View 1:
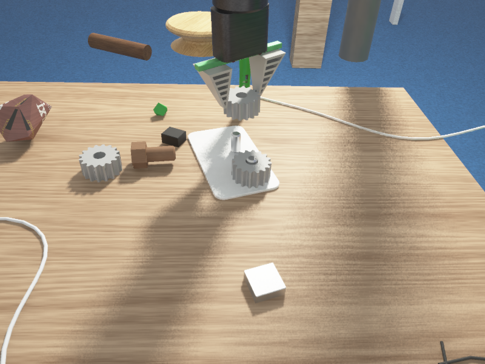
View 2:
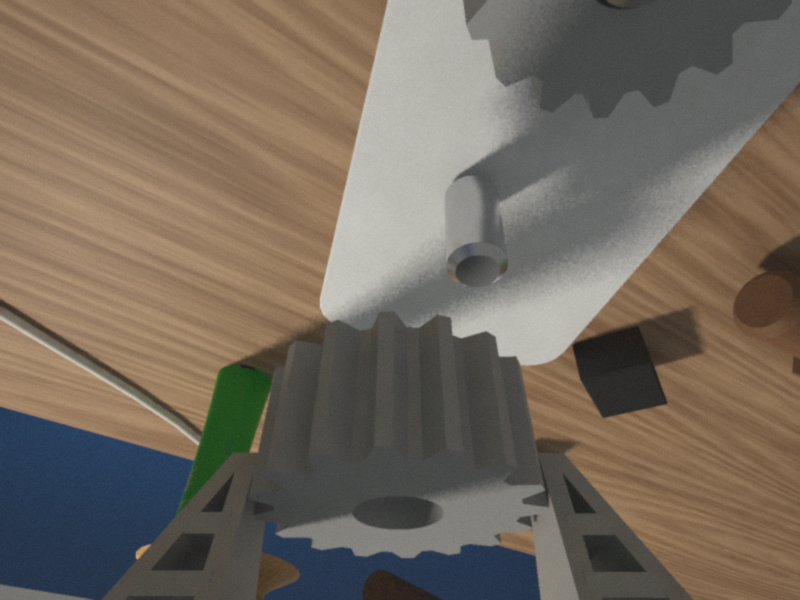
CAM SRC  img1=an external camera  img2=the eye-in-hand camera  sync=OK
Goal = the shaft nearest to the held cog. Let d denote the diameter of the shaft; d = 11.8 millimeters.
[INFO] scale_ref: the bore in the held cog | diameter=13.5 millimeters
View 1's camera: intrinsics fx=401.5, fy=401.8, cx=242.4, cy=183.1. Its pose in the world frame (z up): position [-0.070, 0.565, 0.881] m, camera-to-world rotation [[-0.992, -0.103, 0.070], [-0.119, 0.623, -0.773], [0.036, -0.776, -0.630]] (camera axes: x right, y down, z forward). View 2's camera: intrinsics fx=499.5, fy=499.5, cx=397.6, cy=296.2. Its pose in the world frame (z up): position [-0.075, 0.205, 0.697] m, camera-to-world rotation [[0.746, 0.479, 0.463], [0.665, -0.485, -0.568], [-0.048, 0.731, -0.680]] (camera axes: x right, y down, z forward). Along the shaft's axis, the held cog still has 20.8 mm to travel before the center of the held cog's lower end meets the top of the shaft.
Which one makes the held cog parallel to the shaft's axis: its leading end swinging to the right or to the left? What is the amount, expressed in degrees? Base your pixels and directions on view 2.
Right, 3 degrees
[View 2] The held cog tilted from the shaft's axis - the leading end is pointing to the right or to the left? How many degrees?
Left, 3 degrees
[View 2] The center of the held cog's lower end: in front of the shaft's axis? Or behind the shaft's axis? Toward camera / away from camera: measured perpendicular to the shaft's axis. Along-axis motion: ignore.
Behind
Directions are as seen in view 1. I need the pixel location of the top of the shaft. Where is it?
(236, 133)
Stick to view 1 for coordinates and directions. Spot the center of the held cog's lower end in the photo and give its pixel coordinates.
(241, 111)
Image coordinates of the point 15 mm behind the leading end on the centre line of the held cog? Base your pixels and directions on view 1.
(241, 99)
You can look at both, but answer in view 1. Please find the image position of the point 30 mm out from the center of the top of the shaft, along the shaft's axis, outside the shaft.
(236, 110)
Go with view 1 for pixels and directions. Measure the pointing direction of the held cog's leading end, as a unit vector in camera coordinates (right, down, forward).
[0.00, 0.76, 0.65]
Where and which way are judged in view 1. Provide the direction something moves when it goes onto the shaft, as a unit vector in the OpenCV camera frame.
[-0.04, 0.78, 0.63]
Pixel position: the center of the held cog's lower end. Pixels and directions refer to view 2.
(398, 392)
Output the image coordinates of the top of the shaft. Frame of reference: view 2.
(477, 271)
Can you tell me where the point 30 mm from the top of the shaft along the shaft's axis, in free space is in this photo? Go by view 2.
(489, 413)
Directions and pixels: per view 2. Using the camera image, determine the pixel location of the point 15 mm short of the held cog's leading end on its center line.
(398, 475)
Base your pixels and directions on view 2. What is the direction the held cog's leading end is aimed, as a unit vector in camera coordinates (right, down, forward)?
[0.00, -0.73, 0.68]
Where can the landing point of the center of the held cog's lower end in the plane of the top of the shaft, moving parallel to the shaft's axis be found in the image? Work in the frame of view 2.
(403, 304)
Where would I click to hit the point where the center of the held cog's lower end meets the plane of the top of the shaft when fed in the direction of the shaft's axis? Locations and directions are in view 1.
(241, 126)
